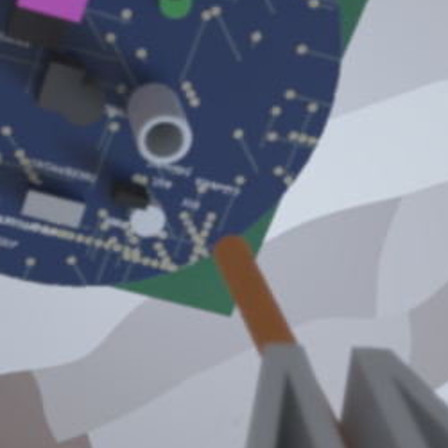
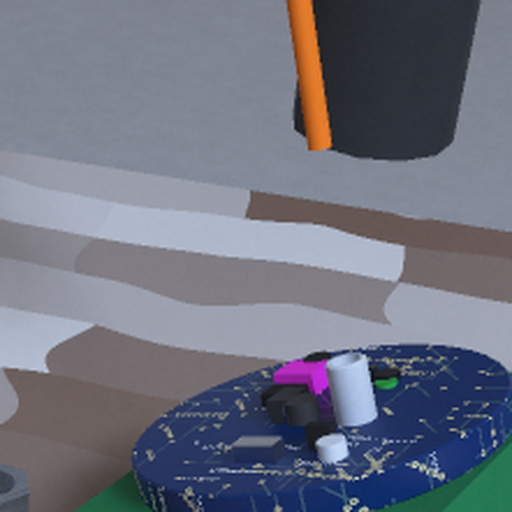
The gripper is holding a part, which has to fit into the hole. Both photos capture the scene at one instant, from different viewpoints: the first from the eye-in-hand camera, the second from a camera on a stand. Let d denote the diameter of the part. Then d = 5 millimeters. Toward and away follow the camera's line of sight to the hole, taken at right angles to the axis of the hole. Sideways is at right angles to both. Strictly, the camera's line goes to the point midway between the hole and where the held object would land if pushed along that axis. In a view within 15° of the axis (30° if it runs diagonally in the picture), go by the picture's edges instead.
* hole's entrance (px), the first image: [164, 139]
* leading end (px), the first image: [230, 250]
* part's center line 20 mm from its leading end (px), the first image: [268, 328]
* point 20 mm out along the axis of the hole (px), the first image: [182, 192]
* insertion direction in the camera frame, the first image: [-0.03, -0.42, 0.91]
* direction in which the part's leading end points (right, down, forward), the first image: [-0.08, -0.42, 0.91]
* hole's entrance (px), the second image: [345, 359]
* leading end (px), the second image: [320, 147]
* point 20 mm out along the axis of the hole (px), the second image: [327, 272]
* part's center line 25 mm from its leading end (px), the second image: [302, 22]
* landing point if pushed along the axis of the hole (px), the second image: [360, 352]
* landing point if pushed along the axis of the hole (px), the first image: [180, 120]

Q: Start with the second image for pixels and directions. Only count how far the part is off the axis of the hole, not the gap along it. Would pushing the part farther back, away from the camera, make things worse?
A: Yes

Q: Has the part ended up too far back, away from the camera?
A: Yes

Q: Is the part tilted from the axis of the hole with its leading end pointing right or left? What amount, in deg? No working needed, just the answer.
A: left, 3°

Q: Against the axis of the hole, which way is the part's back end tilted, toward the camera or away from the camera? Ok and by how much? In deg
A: toward, 1°

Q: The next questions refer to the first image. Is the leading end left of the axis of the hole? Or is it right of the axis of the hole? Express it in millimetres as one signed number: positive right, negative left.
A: +3.8

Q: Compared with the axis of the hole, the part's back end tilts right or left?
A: right

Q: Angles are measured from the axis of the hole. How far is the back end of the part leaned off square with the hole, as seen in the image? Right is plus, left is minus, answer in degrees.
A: 3°
